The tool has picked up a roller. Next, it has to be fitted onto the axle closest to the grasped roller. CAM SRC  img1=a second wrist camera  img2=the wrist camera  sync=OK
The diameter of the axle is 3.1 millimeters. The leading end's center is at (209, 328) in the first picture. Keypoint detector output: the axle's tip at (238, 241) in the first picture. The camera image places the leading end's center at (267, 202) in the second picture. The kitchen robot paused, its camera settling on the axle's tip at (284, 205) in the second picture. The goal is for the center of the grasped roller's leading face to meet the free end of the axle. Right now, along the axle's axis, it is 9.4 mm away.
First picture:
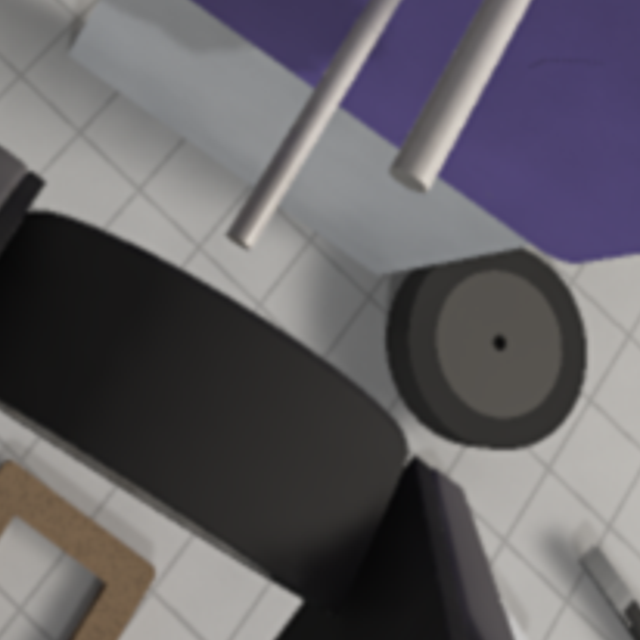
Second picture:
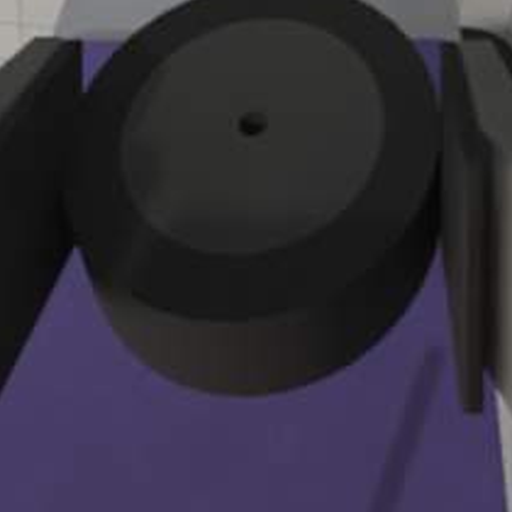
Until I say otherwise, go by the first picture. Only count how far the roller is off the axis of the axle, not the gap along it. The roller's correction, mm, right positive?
-2.0 mm

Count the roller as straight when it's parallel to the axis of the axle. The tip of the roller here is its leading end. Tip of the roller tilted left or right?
Left

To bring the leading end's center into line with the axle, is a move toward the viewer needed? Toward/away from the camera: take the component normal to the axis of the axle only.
No

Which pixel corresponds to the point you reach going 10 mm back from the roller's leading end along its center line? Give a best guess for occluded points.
(155, 429)

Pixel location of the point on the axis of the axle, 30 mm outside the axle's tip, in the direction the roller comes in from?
(66, 525)

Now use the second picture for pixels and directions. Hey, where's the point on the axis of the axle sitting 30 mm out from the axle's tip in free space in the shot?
(269, 51)

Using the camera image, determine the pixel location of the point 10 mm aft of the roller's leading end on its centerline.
(258, 151)

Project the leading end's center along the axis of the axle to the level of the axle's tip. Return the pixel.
(272, 247)

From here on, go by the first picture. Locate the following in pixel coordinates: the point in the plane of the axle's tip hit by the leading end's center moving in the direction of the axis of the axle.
(260, 243)
